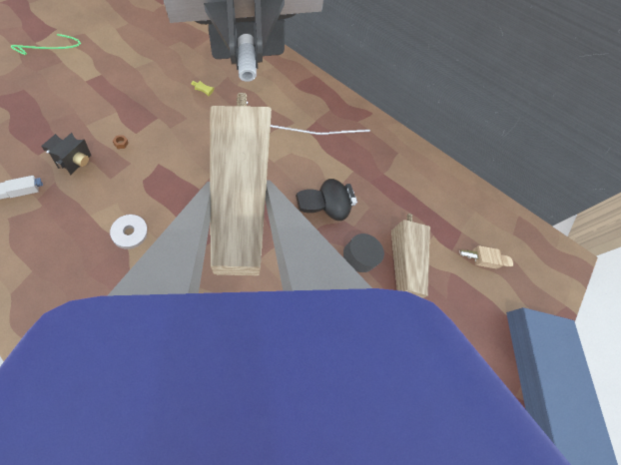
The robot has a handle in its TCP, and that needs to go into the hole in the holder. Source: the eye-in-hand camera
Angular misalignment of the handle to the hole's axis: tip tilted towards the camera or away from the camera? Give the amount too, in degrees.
0 degrees
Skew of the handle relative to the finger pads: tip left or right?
right
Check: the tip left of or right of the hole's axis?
left
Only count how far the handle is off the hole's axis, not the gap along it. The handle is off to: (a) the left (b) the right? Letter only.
a
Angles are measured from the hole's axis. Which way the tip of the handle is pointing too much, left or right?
It points too much to the right.
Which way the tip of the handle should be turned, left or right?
It should be turned to the left.
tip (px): (241, 95)
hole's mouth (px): (247, 75)
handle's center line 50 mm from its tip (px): (239, 171)
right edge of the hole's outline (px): (253, 75)
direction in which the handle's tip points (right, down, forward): [0.03, -0.91, 0.40]
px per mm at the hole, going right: 1.6
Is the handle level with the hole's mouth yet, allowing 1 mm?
no
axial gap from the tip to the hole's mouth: 15 mm
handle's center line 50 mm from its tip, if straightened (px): (244, 170)
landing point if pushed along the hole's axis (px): (241, 75)
